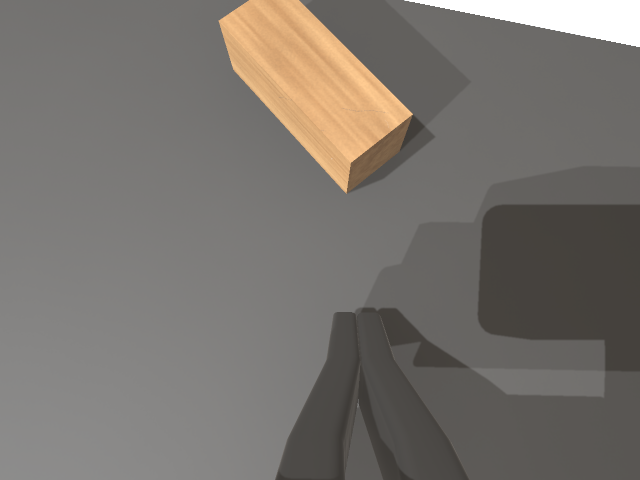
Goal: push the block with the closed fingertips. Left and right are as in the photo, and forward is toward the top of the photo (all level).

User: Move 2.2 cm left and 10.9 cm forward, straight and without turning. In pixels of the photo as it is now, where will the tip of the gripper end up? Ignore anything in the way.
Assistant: (288, 33)

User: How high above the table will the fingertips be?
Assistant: 1.0 cm

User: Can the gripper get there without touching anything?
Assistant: No
